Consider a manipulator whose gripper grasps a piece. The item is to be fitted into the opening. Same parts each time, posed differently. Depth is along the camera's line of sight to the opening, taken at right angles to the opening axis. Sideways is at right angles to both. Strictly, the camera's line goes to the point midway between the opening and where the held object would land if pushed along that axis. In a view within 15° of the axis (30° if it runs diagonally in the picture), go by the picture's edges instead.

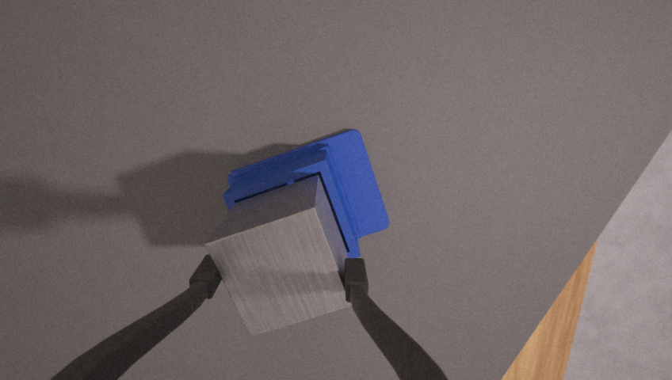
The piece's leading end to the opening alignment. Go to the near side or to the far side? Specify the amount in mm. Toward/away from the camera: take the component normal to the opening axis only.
far side, 0.8 mm

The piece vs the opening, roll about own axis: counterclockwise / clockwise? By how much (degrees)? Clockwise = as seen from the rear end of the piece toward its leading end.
0°

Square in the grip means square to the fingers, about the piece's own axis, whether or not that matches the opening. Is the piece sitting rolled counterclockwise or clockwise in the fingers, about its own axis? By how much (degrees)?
counterclockwise, 21°
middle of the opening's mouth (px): (293, 226)

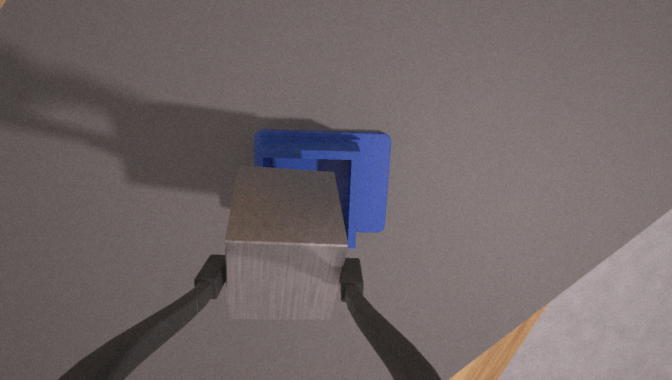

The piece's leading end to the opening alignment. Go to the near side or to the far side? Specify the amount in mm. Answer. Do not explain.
far side, 0.9 mm

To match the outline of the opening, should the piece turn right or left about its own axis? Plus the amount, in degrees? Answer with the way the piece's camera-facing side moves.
left, 6°

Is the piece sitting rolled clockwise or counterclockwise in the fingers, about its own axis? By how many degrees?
clockwise, 7°
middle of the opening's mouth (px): (306, 200)

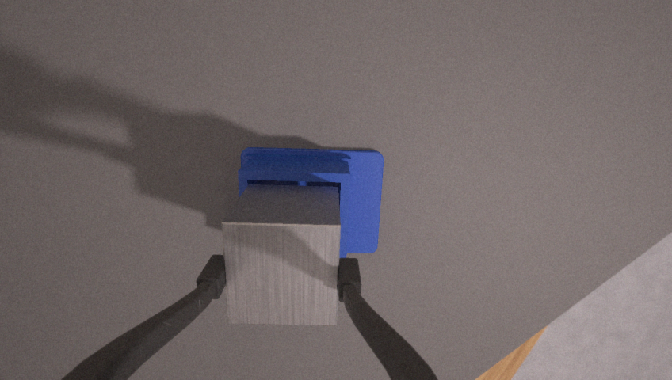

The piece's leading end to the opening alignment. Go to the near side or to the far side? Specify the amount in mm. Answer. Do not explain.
0.0 mm

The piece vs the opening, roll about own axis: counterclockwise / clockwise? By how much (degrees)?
0°

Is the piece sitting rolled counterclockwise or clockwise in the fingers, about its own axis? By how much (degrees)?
0°
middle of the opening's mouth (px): (294, 224)

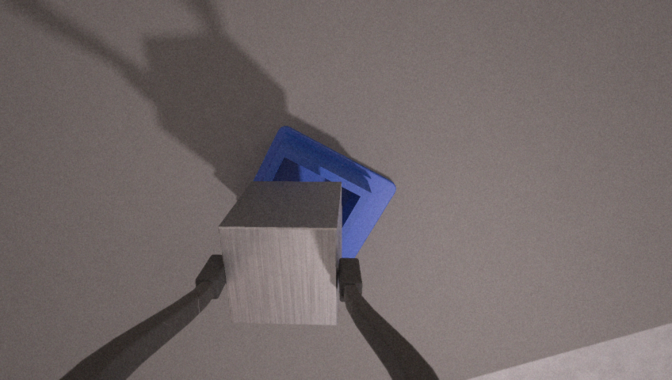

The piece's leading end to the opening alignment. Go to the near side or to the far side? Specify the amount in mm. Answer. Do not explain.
far side, 1.9 mm

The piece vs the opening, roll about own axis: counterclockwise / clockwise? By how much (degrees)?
counterclockwise, 29°

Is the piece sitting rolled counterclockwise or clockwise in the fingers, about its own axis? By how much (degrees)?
counterclockwise, 3°
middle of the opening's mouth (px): (303, 212)

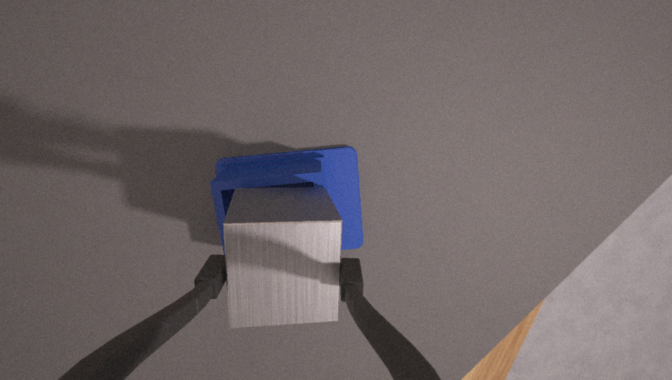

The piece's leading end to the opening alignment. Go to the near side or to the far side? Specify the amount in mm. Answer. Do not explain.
far side, 2.8 mm

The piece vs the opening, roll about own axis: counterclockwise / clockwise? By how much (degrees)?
clockwise, 7°

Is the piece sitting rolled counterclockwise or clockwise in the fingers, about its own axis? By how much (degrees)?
0°
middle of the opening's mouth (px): (273, 228)

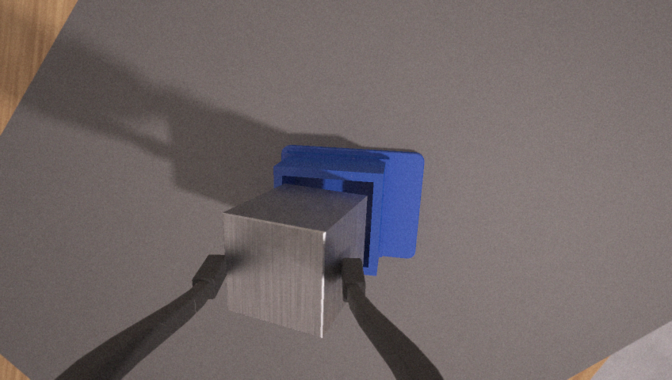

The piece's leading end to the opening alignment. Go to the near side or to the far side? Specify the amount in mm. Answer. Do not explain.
near side, 2.4 mm

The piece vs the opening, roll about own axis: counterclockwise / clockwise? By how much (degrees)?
0°

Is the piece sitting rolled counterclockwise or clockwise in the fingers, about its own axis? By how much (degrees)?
0°
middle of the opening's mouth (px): (325, 222)

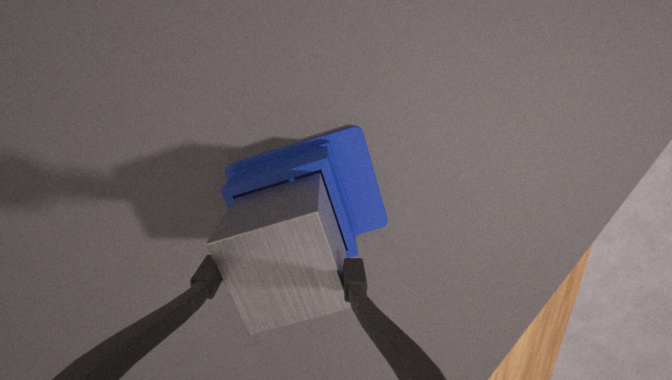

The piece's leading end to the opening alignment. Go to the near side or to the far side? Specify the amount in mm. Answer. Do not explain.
far side, 0.5 mm

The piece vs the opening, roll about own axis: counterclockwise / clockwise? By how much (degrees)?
0°

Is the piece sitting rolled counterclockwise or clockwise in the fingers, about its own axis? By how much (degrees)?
counterclockwise, 19°
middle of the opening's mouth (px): (291, 224)

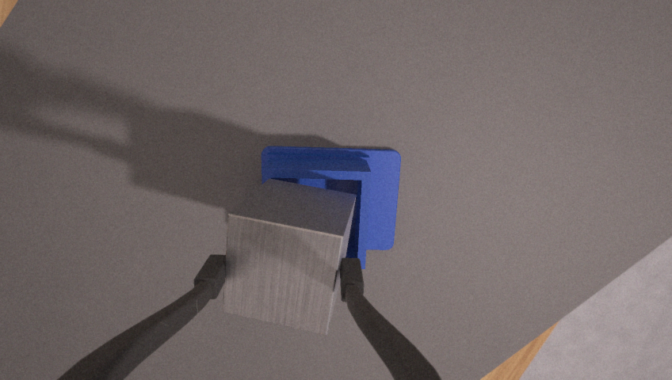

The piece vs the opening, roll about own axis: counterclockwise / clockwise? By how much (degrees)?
clockwise, 7°

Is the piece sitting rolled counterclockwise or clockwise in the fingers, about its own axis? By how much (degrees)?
clockwise, 7°
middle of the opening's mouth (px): (315, 221)
